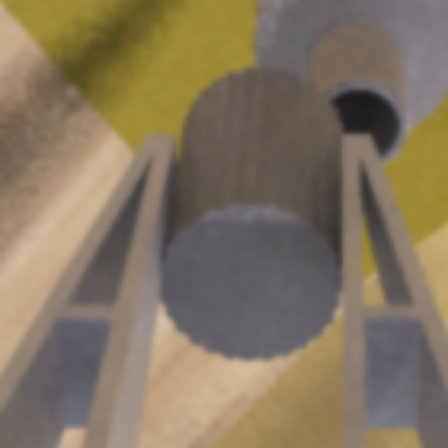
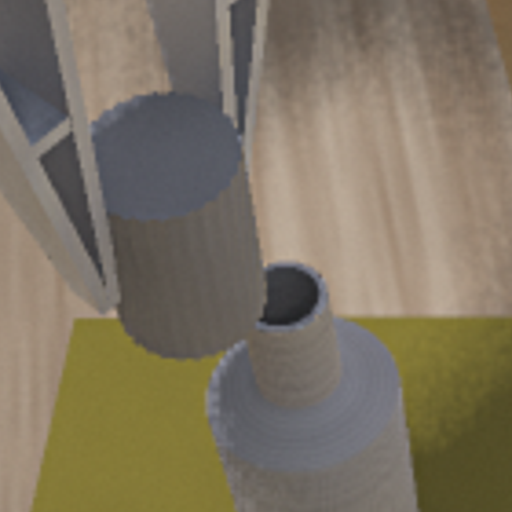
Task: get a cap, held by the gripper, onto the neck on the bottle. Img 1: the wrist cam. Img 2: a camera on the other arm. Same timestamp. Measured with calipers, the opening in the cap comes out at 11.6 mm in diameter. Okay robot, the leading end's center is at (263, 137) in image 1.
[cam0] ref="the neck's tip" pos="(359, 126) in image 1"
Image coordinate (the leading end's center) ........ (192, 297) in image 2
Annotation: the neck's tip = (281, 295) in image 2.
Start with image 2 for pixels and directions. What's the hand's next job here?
Tilt the cap's tail end 3.7° away from the camera, pivoting on its leading end. Shift the cap 9.5 mm right and 3.4 mm away from the camera. Then guide it straight on.
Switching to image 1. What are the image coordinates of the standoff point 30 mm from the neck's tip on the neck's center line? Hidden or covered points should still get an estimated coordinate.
(365, 285)
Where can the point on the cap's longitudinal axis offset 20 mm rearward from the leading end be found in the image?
(252, 258)
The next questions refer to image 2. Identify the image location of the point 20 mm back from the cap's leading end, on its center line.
(164, 179)
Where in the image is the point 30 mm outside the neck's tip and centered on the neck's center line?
(240, 107)
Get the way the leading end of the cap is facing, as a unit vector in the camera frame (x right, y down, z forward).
[0.01, 0.58, 0.82]
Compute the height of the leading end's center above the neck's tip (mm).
7.5 mm
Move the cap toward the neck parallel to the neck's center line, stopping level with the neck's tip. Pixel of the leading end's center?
(204, 339)
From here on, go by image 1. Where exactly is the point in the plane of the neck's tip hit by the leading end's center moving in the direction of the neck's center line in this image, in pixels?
(265, 103)
